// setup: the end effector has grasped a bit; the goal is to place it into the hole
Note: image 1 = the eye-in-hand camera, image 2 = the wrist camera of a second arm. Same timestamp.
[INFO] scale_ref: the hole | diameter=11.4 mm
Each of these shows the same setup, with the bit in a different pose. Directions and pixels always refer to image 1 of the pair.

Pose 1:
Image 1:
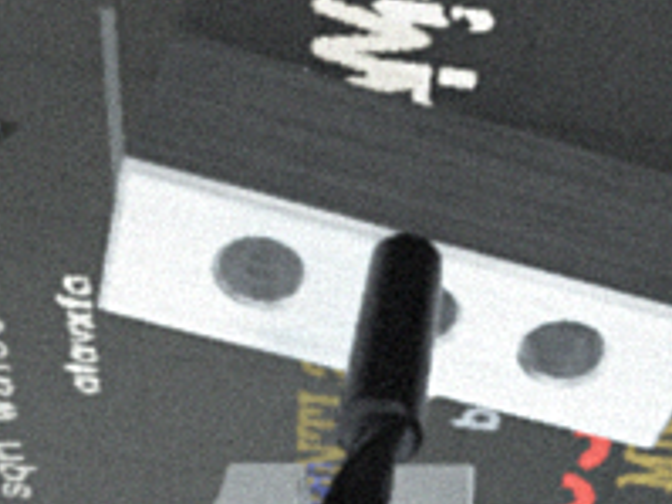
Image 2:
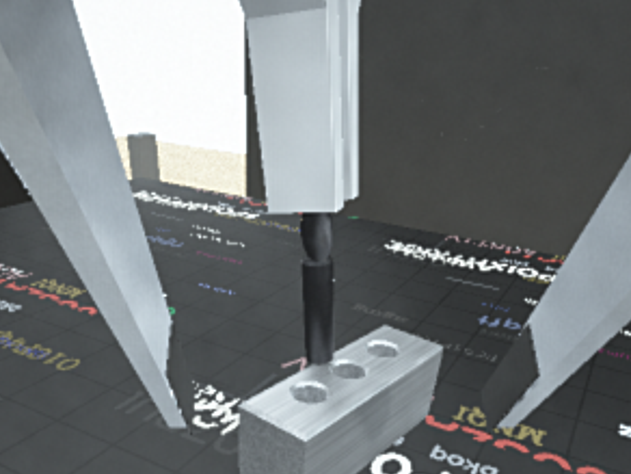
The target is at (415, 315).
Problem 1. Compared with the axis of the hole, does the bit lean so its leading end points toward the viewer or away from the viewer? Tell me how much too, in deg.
away, 6 deg
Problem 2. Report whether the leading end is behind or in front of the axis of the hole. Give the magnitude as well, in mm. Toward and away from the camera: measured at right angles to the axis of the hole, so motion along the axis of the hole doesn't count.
in front, 10.2 mm
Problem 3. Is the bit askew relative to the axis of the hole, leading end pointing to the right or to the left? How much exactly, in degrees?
right, 1 deg
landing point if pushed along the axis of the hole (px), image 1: (408, 255)

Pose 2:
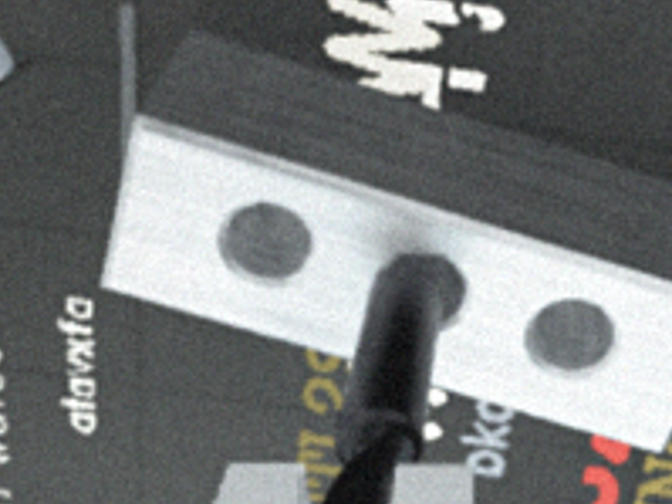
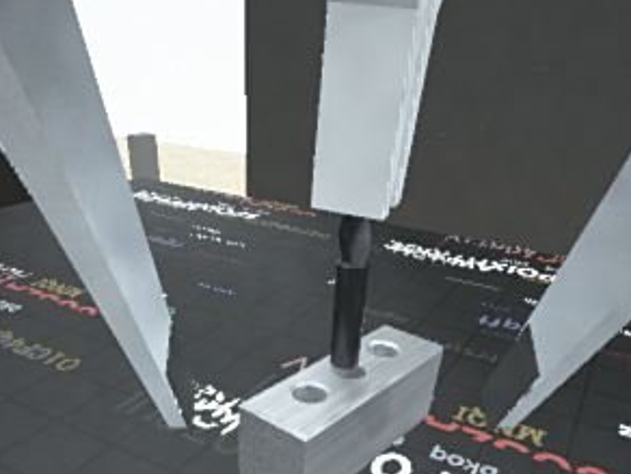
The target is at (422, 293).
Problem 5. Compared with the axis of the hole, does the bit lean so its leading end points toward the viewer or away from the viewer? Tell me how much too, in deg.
away, 2 deg
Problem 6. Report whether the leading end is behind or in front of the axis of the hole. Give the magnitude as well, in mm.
in front, 1.1 mm
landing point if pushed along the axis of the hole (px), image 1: (408, 283)

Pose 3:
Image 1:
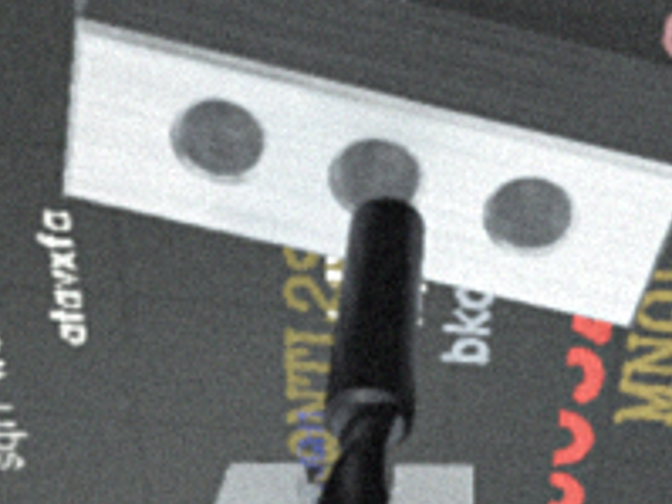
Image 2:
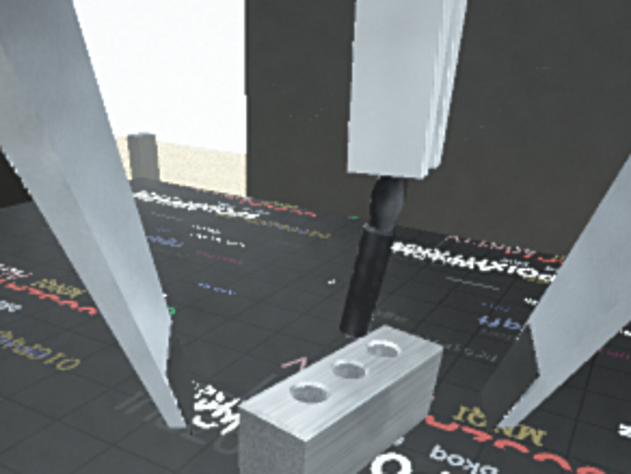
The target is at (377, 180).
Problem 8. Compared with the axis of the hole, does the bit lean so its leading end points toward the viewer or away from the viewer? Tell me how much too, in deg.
toward, 6 deg
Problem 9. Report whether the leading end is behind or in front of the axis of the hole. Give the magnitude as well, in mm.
in front, 1.5 mm
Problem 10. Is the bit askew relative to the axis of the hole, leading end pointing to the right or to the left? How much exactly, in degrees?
left, 3 deg
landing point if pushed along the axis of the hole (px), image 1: (396, 174)

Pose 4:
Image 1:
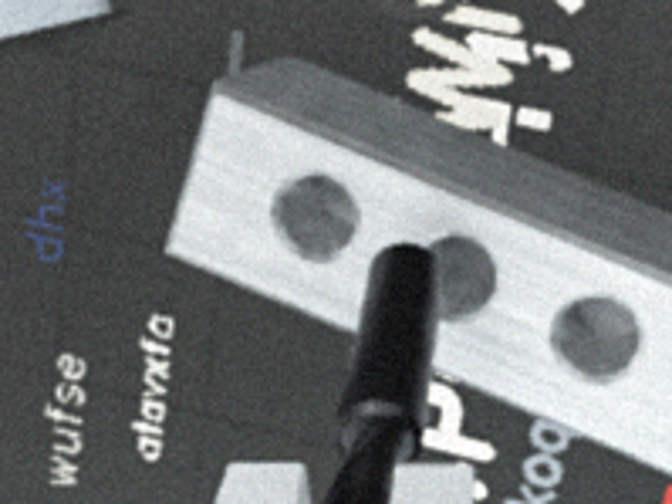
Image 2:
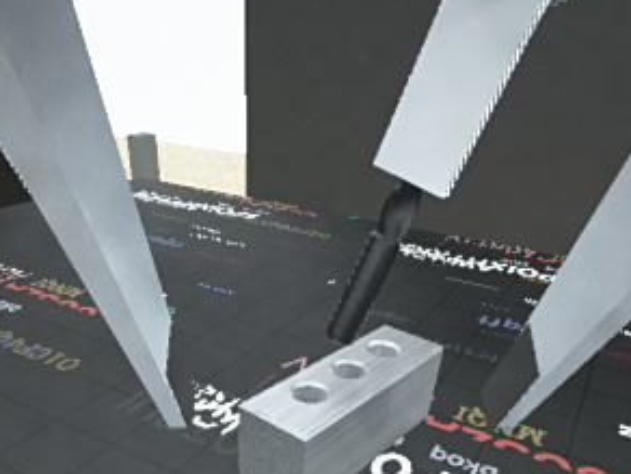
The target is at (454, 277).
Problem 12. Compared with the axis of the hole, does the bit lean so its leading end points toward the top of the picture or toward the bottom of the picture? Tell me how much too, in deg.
up, 17 deg
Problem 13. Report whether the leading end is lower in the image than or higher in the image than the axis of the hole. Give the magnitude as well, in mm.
higher, 3.8 mm
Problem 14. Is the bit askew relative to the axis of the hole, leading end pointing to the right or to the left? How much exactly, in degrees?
left, 10 deg
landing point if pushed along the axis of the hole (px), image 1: (430, 248)

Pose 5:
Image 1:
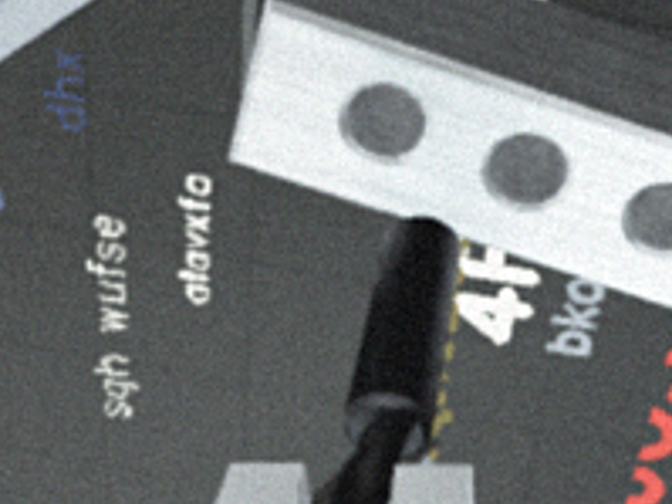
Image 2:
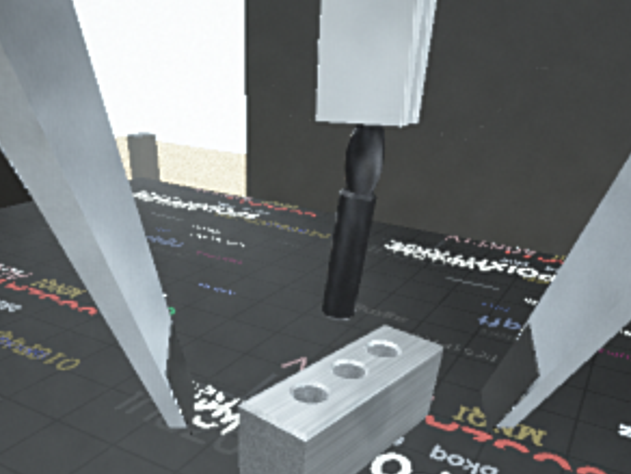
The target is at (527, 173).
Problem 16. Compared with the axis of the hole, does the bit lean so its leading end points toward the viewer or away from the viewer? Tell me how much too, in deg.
toward, 3 deg
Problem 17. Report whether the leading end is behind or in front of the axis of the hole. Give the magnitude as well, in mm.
in front, 0.7 mm
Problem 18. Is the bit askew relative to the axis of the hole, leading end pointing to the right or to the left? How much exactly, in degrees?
left, 2 deg
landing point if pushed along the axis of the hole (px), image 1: (447, 152)
